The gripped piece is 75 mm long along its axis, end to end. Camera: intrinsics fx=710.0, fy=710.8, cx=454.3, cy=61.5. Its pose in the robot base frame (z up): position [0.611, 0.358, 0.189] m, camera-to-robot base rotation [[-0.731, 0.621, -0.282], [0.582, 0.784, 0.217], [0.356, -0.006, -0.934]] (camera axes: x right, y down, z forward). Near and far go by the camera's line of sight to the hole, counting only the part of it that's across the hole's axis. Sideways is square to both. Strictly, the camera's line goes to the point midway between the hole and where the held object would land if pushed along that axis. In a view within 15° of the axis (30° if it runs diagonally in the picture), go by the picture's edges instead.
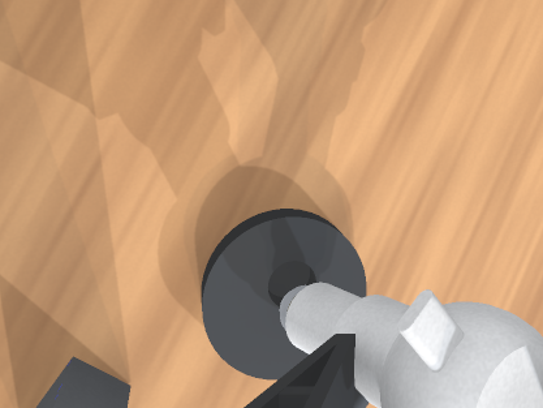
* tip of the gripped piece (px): (295, 306)
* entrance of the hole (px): (292, 284)
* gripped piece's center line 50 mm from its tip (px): (426, 370)
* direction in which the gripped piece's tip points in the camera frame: [-0.67, 0.01, 0.75]
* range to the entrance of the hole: 18.8 cm
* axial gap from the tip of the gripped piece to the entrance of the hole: 2.7 mm
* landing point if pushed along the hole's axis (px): (293, 302)
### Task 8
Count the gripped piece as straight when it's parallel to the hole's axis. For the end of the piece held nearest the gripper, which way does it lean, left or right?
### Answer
right
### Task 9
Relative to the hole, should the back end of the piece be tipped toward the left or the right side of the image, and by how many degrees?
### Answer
Toward the left side, 19.2 degrees
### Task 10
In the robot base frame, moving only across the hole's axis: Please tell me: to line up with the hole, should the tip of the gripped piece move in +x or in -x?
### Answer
-x
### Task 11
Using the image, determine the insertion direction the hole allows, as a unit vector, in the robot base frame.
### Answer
[0.00, 0.00, -1.00]
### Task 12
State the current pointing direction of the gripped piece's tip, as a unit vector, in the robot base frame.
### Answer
[0.28, -0.22, -0.93]
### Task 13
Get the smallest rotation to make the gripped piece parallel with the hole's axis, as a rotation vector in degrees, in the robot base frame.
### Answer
[13, 17, 0]
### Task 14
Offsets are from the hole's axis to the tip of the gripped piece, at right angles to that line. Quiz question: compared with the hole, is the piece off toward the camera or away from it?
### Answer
Away from it
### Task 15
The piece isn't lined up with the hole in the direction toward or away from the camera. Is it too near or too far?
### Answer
Too far
